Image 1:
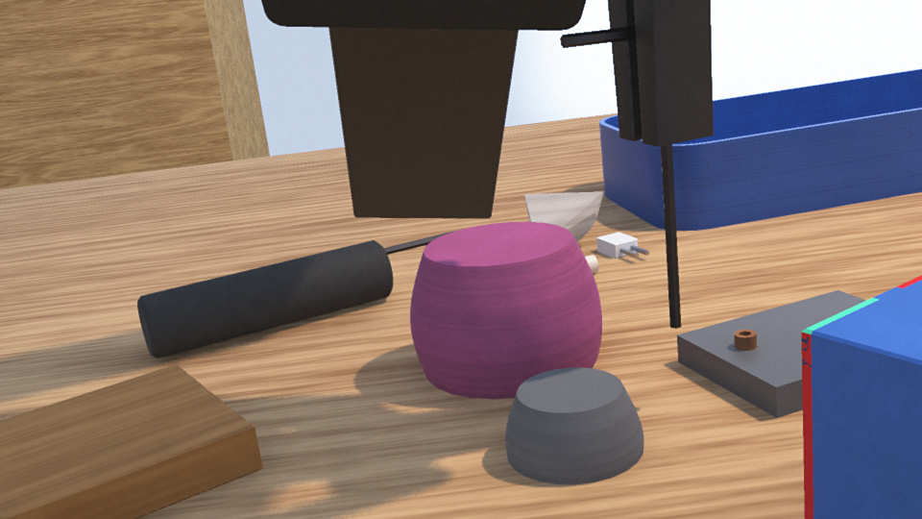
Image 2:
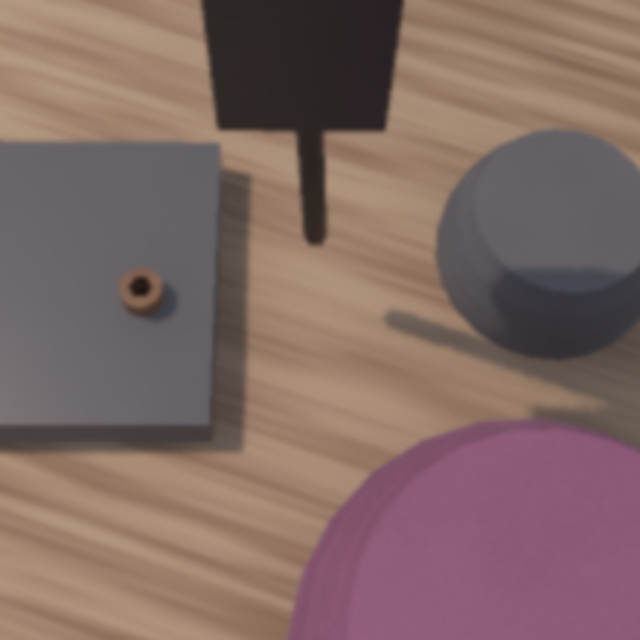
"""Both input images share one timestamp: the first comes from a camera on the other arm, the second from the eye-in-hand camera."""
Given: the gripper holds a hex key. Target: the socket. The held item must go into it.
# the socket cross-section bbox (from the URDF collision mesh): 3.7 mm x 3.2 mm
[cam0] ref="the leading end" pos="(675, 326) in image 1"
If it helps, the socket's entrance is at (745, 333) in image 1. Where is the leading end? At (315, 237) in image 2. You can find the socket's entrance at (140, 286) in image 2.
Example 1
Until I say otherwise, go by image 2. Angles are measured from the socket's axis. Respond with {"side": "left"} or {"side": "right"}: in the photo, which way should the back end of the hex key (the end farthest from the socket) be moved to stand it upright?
{"side": "right"}

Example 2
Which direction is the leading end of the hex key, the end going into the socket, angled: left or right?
right

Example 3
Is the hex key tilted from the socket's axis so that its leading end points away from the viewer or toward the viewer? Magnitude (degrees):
2° away
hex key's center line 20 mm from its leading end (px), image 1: (672, 256)
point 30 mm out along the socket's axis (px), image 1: (741, 234)
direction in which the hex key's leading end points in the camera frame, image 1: [0.10, 0.97, 0.24]
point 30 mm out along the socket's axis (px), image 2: (113, 195)
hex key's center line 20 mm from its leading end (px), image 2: (312, 177)
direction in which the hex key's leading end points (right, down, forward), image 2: [0.00, 0.40, 0.92]
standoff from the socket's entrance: 9.6 mm
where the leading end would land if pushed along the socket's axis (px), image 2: (314, 264)
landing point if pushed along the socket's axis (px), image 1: (677, 359)
